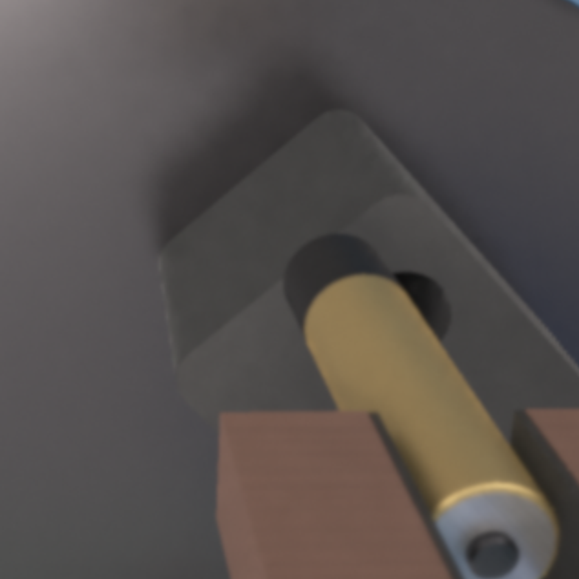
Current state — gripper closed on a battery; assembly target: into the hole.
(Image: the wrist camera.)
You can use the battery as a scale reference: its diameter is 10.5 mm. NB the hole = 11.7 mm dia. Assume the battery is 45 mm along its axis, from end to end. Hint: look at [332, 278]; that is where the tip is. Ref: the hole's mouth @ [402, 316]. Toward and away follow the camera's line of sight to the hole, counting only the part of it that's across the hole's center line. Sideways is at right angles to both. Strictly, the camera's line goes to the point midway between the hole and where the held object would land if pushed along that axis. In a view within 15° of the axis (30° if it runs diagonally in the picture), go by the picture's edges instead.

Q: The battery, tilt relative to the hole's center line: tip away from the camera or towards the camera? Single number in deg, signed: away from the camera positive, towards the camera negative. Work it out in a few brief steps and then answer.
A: Tip at [332, 278]
30 mm back along its center line: [425, 439]
If it were straight, that would be at [402, 421]
The difference has a component of 27.5 px away from the camera
At about 11.01 px/mm, that's 27.5 / 11.01 = 2.5 mm
Its rear end leans asin(2.5 / 30) = 5° that way, so its tip points towards the camera
Answer: -5
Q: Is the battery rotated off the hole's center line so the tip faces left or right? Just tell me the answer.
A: left
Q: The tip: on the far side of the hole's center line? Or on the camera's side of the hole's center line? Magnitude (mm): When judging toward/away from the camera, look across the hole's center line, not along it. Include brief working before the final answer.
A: Tip at [332, 278], hole at [402, 316]
Gap along the axis ≈ 18.0 mm
Pushed straight in, it lands at [303, 218]
Its miss has a component of 131.2 px towards the camera
Scale that way ≈ 7.83 px/mm
Offset = 131.2 / 7.83 = 16.8 mm
Answer: camera's side, 16.8 mm
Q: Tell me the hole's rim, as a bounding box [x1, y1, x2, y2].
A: [353, 271, 451, 360]
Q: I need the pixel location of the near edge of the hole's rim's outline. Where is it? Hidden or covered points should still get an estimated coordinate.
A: [381, 277]
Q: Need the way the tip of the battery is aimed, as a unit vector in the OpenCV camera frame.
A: [-0.04, -0.35, 0.94]
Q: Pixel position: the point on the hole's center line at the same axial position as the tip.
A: [442, 387]
